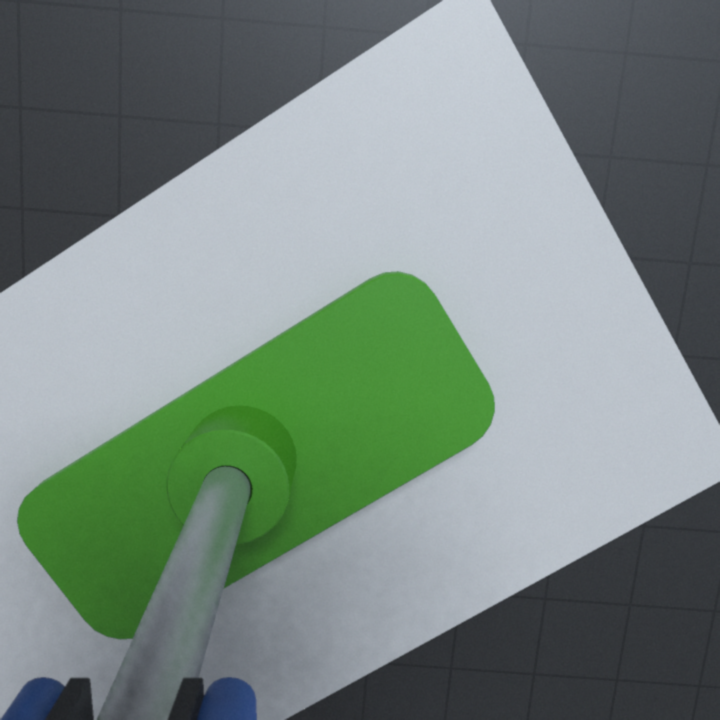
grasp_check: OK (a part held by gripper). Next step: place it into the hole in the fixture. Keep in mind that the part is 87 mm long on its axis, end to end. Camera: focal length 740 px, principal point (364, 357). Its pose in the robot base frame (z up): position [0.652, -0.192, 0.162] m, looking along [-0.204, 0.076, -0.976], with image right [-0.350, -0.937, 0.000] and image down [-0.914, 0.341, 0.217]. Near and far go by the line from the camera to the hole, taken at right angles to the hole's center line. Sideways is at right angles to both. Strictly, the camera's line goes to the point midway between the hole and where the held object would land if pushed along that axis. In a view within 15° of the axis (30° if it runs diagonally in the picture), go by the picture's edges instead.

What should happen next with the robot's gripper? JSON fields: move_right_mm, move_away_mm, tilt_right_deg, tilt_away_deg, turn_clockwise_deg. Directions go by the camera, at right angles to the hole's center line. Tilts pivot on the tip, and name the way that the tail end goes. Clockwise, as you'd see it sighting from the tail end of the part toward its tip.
{"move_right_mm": 0.2, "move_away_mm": 0.1, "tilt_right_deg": -2, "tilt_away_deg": 1, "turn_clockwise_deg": 0}
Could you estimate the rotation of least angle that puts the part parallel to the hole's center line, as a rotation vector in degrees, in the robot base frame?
[-2, 1, 0]
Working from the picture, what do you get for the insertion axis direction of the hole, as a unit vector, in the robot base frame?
[0.00, 0.00, -1.00]
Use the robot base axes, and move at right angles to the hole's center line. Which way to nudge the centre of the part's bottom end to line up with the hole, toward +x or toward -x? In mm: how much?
-x, 0.2 mm
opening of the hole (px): (227, 489)
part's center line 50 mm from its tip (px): (169, 647)
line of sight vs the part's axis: 24 deg
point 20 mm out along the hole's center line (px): (205, 537)
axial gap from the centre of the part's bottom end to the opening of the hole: 0.3 mm
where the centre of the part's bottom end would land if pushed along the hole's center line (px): (226, 488)
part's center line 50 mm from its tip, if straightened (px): (152, 647)
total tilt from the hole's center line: 2 deg
